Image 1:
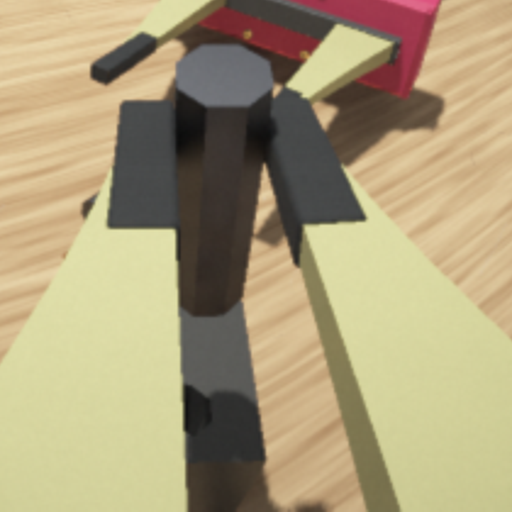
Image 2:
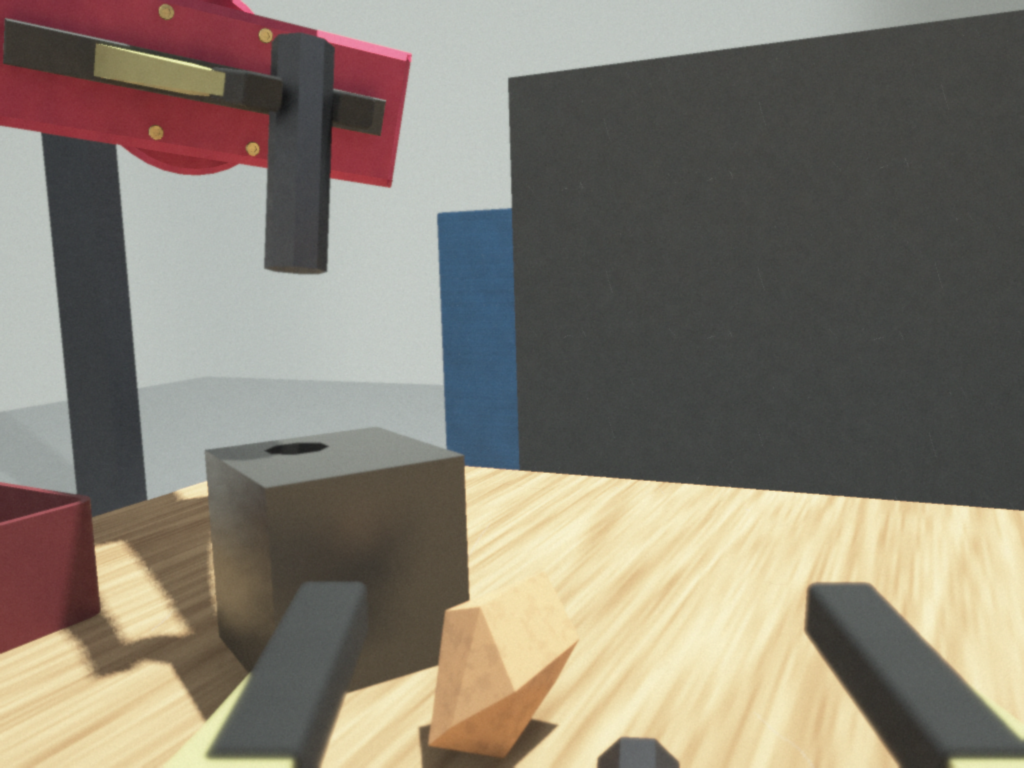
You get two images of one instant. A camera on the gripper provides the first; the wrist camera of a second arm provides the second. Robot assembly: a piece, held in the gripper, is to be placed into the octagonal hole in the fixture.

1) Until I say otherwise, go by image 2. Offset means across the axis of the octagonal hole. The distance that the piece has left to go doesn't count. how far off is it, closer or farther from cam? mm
closer, 3.4 mm
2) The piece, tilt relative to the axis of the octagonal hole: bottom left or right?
Left
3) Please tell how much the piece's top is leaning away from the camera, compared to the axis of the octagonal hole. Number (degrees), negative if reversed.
7
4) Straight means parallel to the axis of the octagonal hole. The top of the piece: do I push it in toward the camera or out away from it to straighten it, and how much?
In toward the camera, 7 degrees
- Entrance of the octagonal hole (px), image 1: (179, 410)
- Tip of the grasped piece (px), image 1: (206, 287)
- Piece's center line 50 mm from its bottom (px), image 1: (221, 112)
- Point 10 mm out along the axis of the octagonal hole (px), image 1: (186, 391)
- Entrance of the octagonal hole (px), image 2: (297, 448)
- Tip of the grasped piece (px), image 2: (295, 270)
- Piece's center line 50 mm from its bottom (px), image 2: (302, 75)
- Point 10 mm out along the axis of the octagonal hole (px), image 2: (294, 411)
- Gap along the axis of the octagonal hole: 46.9 mm
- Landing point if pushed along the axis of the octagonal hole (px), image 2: (307, 450)
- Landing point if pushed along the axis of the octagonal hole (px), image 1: (174, 396)
